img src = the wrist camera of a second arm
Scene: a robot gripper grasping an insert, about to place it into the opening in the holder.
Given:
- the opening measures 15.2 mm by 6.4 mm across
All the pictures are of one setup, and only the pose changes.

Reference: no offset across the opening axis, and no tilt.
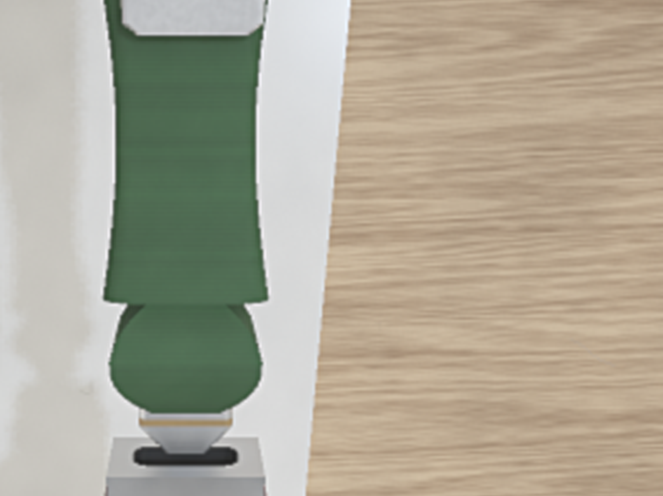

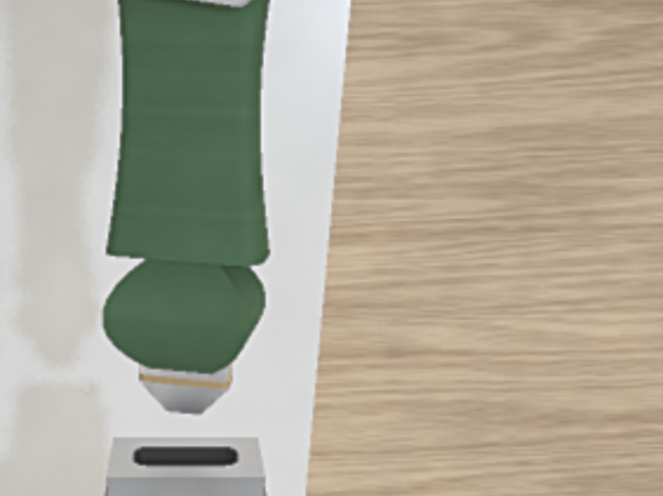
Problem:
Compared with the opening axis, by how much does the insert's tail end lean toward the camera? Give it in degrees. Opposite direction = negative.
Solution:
0
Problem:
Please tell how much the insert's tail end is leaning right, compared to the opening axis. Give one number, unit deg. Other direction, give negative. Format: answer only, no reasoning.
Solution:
1
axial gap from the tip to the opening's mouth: 5.2 mm

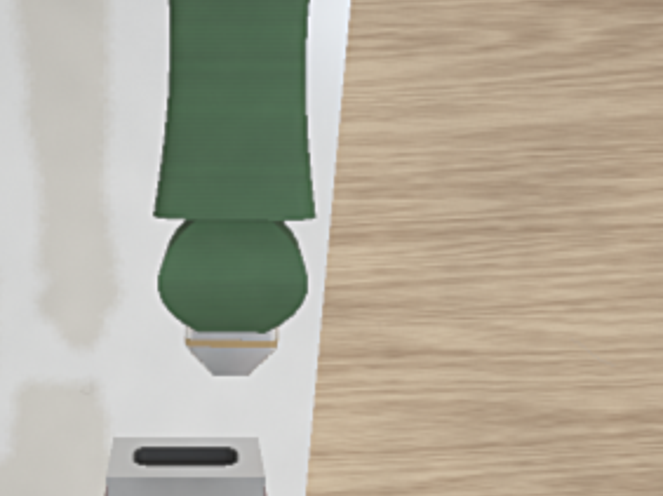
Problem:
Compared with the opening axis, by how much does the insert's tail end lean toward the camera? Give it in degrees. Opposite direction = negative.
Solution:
0
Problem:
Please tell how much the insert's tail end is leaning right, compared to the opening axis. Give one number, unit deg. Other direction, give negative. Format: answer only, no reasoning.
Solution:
0
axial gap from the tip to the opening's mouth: 10.6 mm

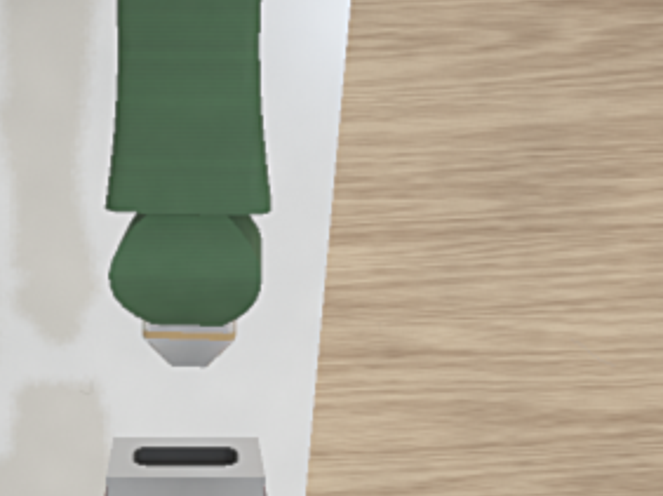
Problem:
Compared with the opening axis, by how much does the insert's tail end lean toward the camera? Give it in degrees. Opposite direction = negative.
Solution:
5
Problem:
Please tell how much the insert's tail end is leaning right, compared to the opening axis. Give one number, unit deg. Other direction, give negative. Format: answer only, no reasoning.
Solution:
0
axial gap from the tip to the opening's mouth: 12.4 mm

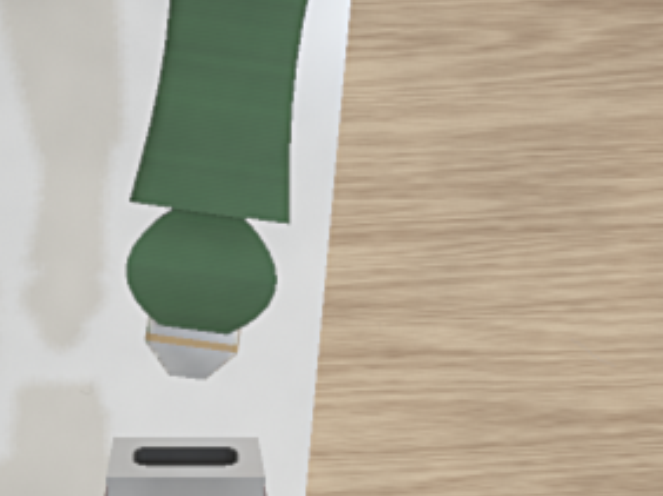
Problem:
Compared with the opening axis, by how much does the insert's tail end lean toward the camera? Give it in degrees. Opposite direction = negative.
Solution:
-7
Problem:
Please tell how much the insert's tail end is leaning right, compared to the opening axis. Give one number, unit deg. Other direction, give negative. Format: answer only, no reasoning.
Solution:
8
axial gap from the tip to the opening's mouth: 11.0 mm

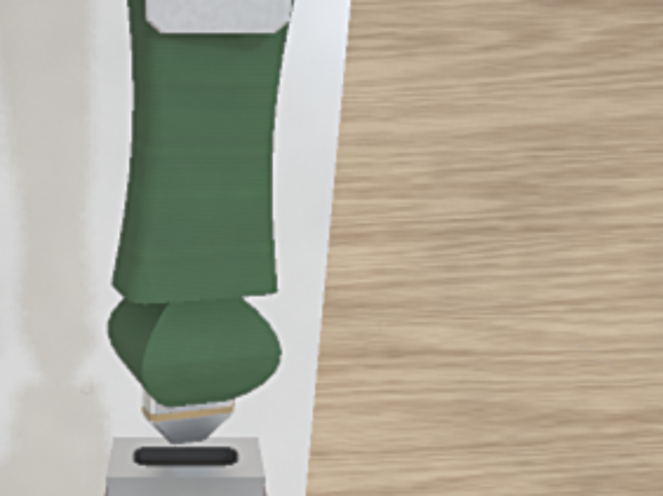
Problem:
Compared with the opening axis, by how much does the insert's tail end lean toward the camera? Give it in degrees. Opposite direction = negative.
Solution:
3
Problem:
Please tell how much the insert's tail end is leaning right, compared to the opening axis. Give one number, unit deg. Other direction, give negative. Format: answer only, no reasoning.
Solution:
3
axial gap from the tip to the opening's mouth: 1.2 mm

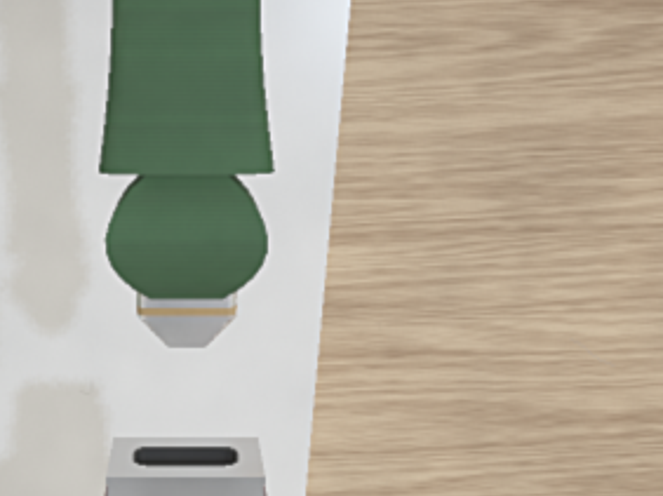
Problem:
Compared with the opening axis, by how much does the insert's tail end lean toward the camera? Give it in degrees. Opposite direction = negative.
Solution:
0
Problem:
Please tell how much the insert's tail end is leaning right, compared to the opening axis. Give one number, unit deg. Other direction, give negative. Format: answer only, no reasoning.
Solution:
0
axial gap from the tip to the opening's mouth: 17.5 mm

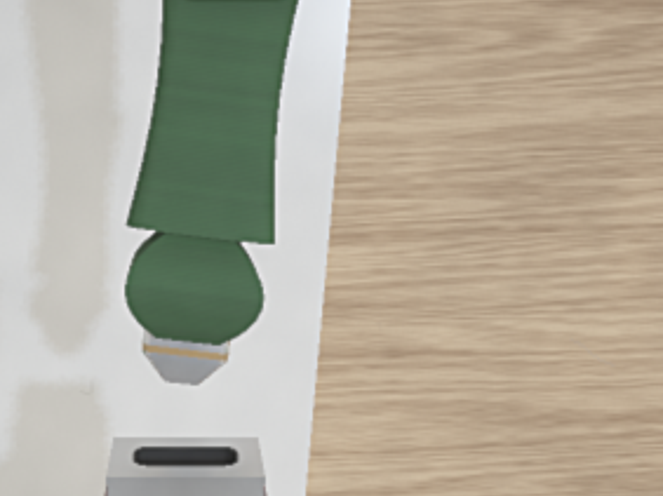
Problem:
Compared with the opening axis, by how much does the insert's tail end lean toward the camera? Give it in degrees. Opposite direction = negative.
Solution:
-3
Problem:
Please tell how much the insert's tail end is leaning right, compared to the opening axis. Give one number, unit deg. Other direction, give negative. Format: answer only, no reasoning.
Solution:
7
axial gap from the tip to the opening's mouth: 6.4 mm
